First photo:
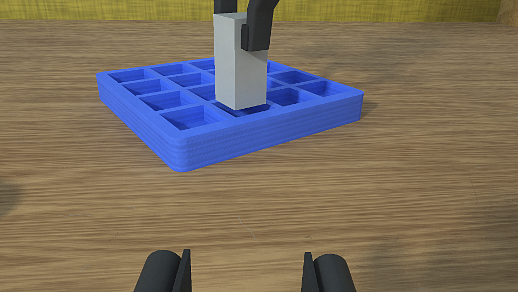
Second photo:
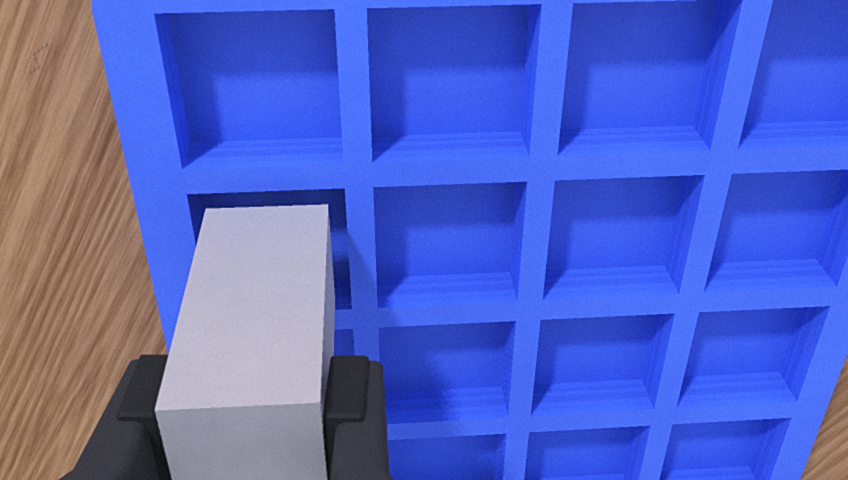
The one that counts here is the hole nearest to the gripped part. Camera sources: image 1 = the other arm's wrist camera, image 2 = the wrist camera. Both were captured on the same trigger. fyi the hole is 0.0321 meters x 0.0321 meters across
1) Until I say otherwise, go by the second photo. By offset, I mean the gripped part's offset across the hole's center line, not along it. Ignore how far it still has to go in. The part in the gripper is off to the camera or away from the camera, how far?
To the camera, 2 mm.
